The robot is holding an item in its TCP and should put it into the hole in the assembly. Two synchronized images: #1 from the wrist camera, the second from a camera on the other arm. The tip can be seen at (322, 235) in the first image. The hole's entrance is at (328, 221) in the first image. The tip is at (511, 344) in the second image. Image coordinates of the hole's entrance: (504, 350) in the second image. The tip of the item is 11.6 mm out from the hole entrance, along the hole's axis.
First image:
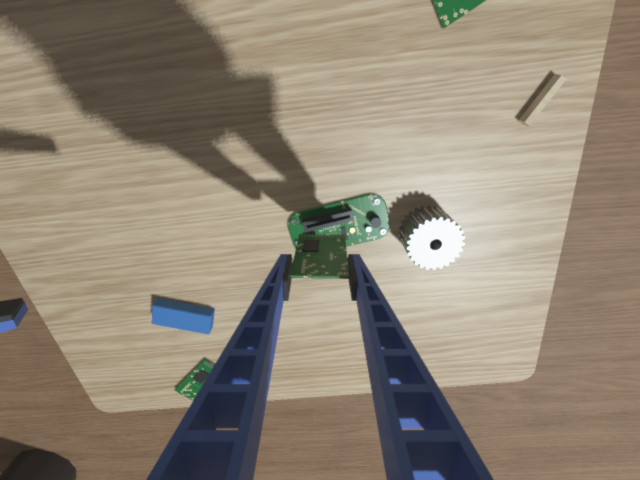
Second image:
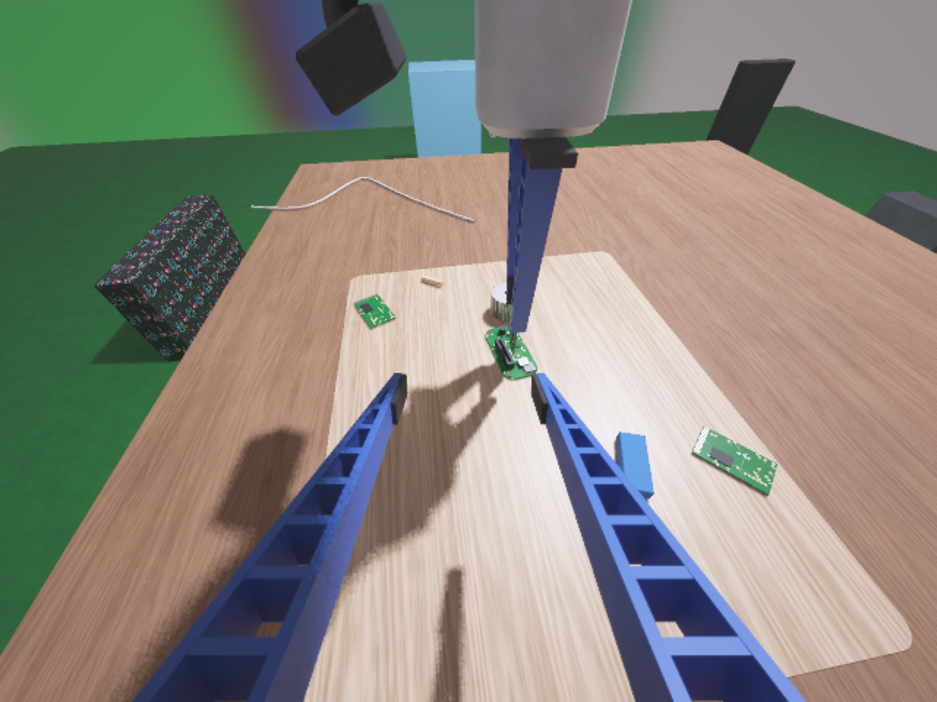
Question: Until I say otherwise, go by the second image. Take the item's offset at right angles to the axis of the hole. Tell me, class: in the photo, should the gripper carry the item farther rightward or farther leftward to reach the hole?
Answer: It should carry it farther leftward.

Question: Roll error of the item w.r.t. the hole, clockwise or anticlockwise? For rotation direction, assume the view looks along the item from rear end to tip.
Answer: Clockwise

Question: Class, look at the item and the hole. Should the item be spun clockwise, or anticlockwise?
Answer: anticlockwise

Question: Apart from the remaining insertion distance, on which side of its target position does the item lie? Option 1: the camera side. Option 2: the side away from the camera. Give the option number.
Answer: 1

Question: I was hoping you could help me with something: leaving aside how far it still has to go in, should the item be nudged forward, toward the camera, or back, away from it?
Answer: back

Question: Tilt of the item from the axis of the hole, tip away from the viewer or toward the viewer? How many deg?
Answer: 1° away
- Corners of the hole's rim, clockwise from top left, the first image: (306, 225), (349, 214), (350, 218), (307, 228)
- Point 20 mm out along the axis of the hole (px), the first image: (328, 234)
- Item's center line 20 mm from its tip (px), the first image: (321, 250)
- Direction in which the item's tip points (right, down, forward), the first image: [0.03, -0.42, 0.91]
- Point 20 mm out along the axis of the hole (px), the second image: (506, 333)
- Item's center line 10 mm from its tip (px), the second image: (512, 335)
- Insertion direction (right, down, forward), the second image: [0.02, 0.67, 0.74]
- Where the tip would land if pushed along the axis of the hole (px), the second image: (510, 353)
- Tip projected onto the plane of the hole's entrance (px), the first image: (322, 228)

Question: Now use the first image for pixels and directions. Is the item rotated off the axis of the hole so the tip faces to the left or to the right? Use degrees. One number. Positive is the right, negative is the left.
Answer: 1
